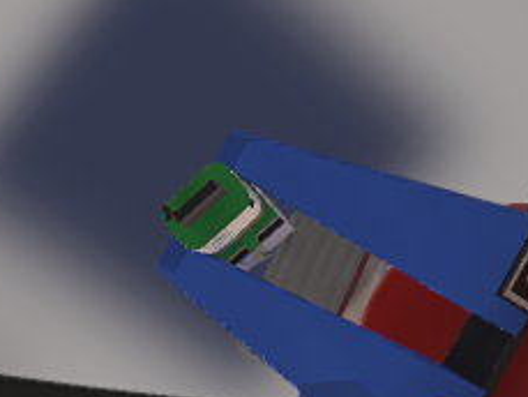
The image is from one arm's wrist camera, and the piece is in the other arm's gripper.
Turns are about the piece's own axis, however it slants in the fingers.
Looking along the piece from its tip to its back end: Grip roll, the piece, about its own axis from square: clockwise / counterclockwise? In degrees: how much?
clockwise, 19.7°

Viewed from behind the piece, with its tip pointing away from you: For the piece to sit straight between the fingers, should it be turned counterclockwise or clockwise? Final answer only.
clockwise

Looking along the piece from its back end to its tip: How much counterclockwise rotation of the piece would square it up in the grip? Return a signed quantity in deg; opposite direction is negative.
-19.7

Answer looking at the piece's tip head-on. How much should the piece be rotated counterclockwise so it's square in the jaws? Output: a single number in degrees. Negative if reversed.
19.7
